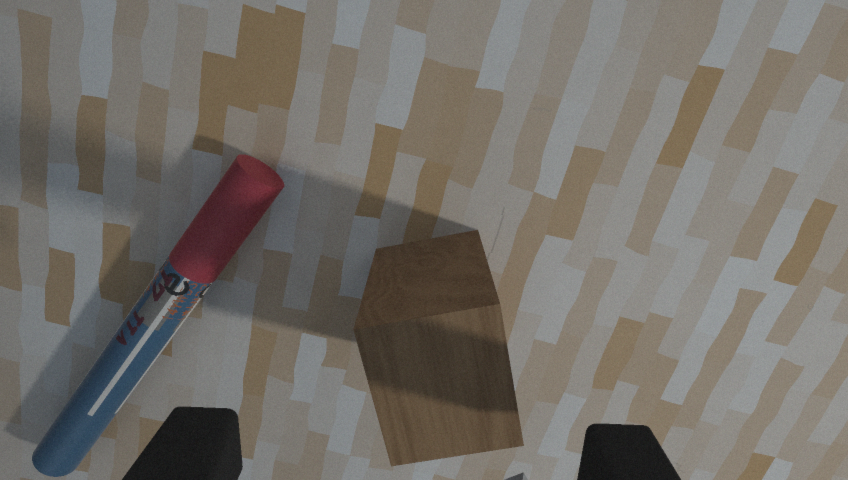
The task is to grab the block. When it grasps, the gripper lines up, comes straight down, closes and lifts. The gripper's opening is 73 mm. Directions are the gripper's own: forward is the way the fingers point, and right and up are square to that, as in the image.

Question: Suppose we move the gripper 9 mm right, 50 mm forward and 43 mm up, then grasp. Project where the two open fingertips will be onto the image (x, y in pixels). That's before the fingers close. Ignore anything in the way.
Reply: (324, 190) and (585, 201)

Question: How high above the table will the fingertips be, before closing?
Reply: 22 mm

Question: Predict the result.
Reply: The fingers miss it, and close on air.

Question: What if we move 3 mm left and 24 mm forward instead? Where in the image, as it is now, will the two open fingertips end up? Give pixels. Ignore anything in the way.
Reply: (261, 374) and (541, 385)

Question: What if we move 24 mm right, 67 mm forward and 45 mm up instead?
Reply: (384, 175) and (618, 185)
